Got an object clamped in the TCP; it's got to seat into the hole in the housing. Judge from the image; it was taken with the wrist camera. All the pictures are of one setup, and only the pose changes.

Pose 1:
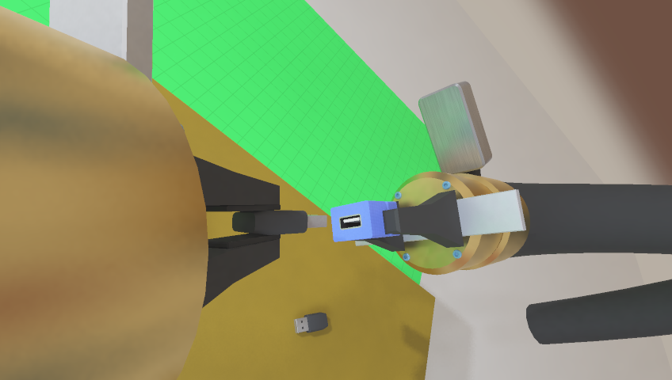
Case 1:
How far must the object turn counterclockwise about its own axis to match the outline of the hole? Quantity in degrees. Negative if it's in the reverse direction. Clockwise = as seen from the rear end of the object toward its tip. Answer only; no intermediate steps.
9.1

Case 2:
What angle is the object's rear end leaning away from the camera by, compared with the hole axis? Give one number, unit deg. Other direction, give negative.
-4.1
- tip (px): (315, 220)
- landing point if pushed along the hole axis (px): (360, 219)
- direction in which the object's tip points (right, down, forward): [0.65, 0.05, 0.76]

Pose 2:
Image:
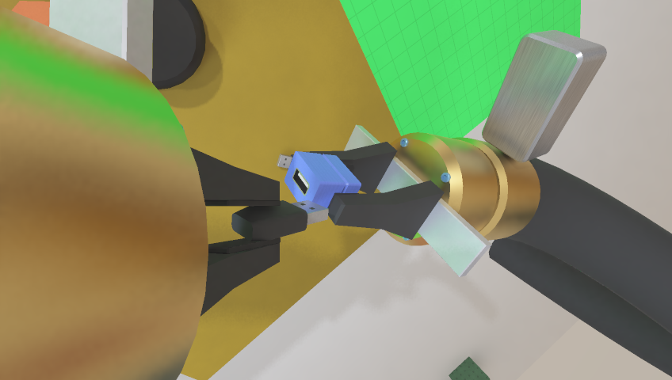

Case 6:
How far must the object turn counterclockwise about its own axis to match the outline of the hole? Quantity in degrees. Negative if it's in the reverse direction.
-21.5

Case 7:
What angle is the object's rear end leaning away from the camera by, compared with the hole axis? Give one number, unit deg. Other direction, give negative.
-8.3
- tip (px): (317, 209)
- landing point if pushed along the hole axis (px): (320, 209)
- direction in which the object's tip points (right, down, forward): [0.69, -0.13, 0.71]

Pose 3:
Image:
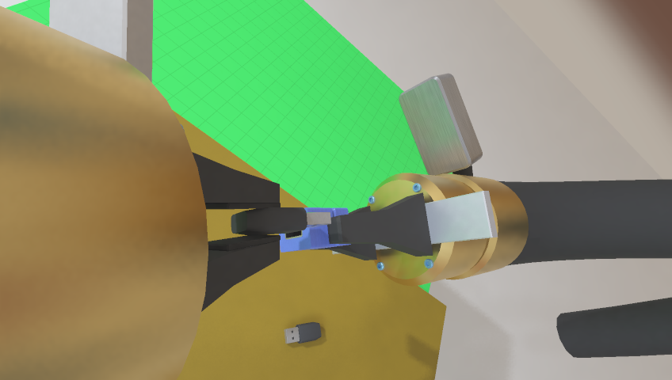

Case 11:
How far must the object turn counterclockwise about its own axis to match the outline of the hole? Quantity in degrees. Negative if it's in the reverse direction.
0.8

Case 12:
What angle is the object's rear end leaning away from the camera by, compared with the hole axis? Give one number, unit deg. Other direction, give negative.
0.0
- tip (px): (321, 220)
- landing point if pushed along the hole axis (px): (321, 220)
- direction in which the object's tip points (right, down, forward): [0.77, 0.03, 0.64]

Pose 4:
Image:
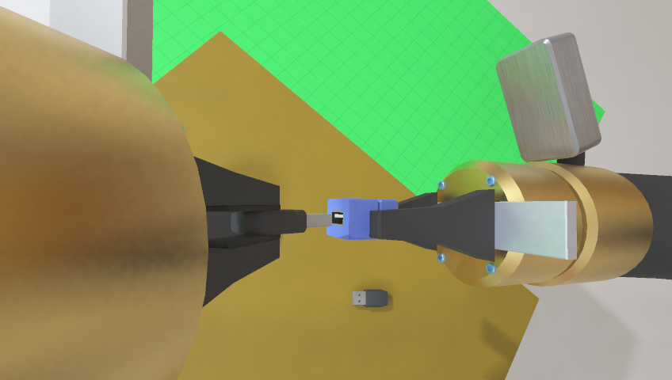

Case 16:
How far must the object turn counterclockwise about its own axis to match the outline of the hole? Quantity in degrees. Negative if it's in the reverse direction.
0.0

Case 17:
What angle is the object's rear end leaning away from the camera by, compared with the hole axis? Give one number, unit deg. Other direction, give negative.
-15.9
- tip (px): (322, 219)
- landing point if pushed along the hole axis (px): (349, 219)
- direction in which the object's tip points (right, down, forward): [0.79, 0.02, 0.61]

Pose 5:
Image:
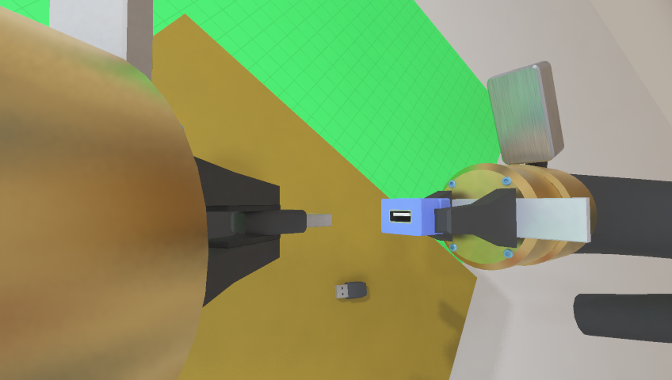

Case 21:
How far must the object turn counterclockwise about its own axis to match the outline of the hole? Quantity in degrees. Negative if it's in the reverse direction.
0.0

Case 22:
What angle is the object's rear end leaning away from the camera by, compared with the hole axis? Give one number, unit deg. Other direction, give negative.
0.0
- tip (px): (322, 219)
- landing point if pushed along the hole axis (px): (400, 216)
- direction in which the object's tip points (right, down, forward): [0.79, 0.02, 0.61]

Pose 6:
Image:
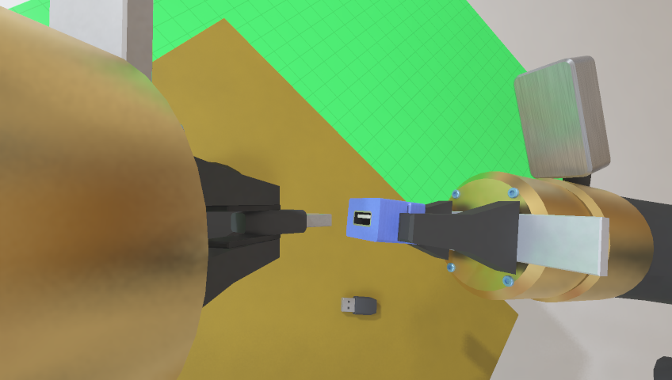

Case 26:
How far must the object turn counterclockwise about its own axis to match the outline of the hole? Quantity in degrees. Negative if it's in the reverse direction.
-1.2

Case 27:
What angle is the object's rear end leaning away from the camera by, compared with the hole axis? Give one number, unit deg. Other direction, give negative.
-11.1
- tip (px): (322, 219)
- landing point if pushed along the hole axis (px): (362, 222)
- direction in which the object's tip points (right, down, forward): [0.79, 0.02, 0.61]

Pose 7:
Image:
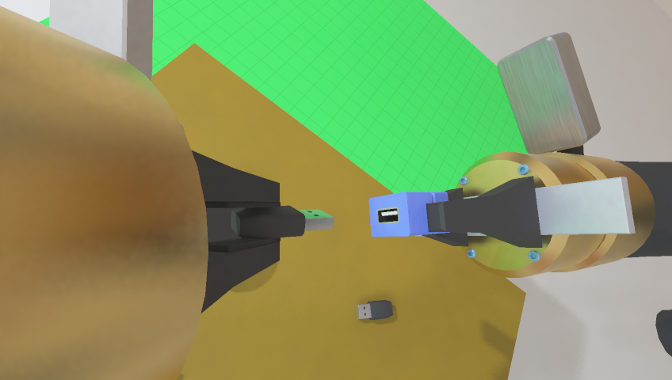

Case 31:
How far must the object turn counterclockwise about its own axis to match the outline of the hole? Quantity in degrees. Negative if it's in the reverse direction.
18.9

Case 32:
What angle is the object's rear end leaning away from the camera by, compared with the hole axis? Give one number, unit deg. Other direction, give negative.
0.0
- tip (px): (326, 218)
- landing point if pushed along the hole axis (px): (381, 216)
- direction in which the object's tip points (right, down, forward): [0.87, 0.00, 0.50]
